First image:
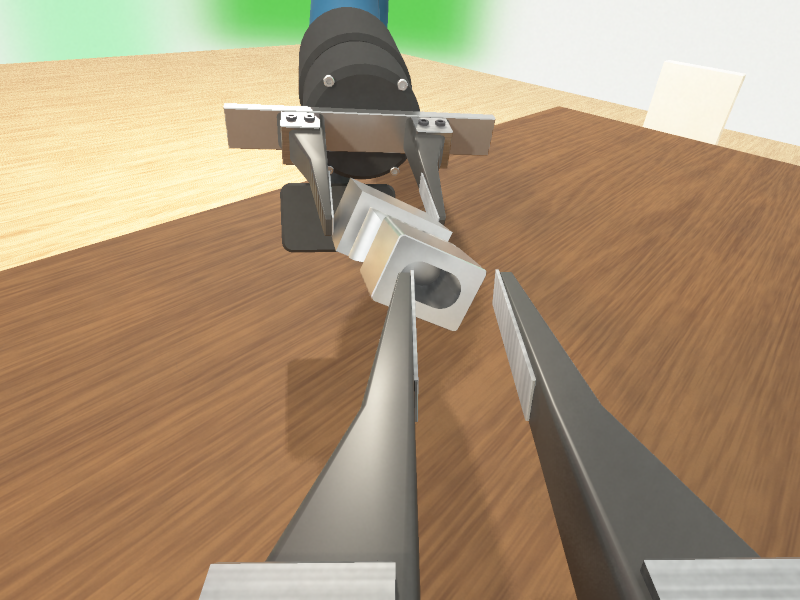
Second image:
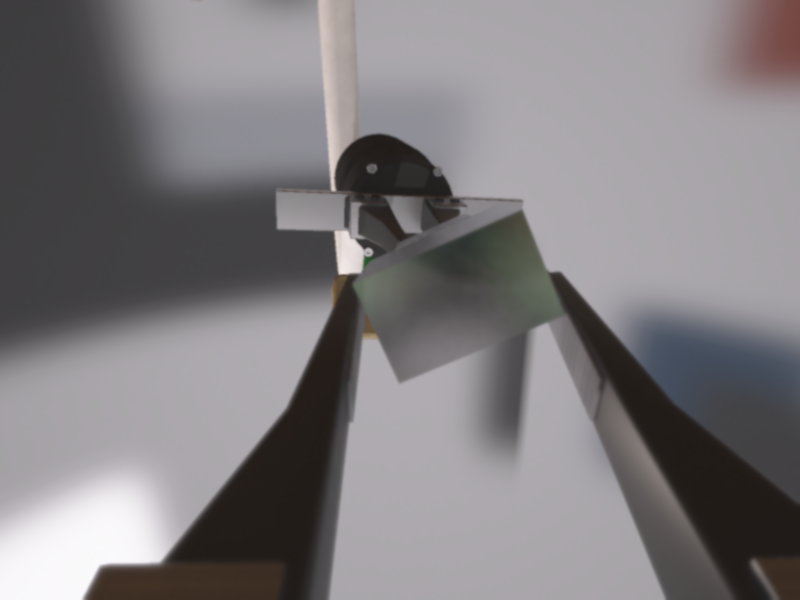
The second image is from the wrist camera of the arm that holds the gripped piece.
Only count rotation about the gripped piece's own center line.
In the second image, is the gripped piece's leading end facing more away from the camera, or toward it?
Away
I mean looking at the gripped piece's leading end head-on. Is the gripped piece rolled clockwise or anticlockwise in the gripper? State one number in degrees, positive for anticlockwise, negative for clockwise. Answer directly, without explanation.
-24
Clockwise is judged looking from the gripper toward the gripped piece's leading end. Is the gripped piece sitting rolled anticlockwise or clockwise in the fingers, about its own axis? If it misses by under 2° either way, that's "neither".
Anticlockwise
